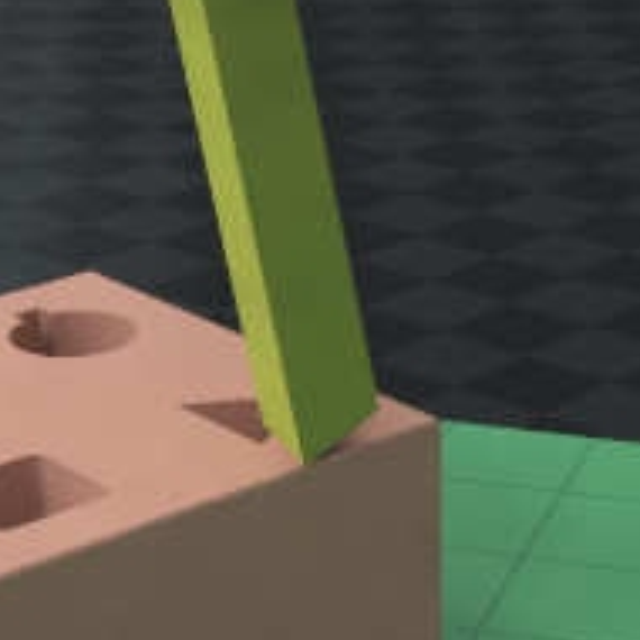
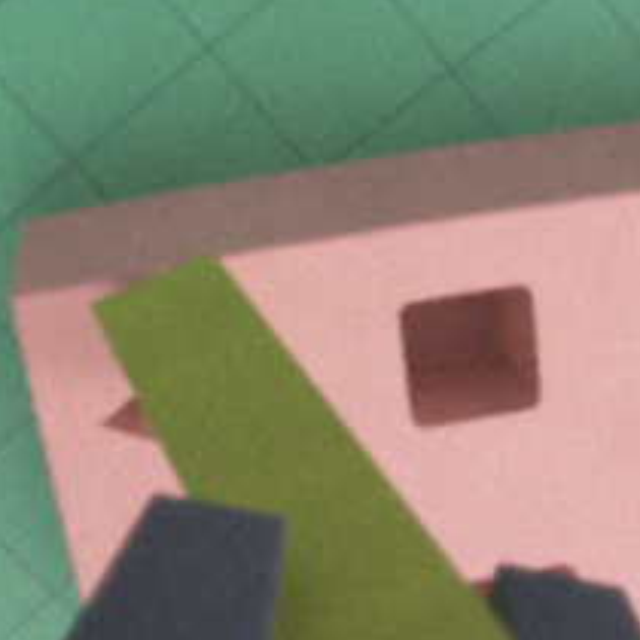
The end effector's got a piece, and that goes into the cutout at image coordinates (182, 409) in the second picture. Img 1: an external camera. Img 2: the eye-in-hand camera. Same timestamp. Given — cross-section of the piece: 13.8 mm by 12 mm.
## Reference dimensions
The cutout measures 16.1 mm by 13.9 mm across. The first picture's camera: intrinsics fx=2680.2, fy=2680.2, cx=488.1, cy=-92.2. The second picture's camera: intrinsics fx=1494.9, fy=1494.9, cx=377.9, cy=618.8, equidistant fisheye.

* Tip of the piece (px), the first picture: [316, 435]
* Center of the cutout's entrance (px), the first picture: [249, 414]
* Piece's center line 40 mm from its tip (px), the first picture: [245, 106]
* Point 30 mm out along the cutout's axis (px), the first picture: [246, 167]
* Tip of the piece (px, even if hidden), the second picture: [162, 308]
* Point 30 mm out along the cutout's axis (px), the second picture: [200, 532]
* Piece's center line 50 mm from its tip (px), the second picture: [309, 544]
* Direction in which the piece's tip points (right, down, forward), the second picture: [-0.34, -0.53, 0.78]
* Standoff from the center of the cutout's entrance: 1.0 mm
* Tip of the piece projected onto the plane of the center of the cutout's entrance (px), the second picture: [161, 305]
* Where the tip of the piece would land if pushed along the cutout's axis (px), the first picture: [316, 443]
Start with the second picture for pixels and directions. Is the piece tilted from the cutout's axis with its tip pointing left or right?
Left
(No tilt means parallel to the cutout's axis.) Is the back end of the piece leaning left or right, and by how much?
Right, 10°
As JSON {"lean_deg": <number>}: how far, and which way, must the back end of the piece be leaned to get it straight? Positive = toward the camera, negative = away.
{"lean_deg": 5}
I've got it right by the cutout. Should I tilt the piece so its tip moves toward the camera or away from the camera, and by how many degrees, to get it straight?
Tip away from the camera, 5°
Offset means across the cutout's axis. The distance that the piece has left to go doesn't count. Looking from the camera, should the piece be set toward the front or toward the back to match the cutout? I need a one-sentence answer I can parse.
It should be set toward the back.
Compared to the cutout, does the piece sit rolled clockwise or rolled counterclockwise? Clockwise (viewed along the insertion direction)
Clockwise
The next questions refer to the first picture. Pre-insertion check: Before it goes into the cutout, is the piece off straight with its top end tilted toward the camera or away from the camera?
Its top end is tilted 2° toward the camera.
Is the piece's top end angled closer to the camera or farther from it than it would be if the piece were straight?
It's angled closer to the camera.
